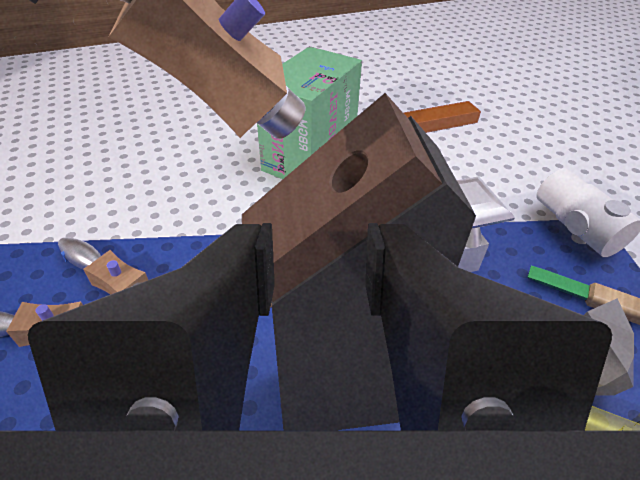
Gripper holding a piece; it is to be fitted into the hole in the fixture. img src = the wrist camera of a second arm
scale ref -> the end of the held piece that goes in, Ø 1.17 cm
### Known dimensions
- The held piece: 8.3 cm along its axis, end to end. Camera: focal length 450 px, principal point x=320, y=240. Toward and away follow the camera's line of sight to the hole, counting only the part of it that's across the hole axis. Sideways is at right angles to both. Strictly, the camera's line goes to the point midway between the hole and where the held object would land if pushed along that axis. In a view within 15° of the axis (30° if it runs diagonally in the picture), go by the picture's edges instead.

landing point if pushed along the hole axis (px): x=346, y=170
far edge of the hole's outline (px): x=338, y=163
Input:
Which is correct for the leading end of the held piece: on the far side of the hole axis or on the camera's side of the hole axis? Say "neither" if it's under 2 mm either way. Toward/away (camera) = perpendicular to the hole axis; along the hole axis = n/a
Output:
neither
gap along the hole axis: 0.0233 m
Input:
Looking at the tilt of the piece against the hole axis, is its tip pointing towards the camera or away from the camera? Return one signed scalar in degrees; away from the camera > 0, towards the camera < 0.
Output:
0
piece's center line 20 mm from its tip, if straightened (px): x=228, y=67
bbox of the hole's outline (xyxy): [330, 152, 366, 191]
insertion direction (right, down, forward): [0.66, 0.46, 0.59]
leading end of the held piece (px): x=289, y=120
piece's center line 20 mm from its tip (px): x=229, y=67
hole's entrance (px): x=348, y=171
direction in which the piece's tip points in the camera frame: [0.66, 0.46, 0.59]
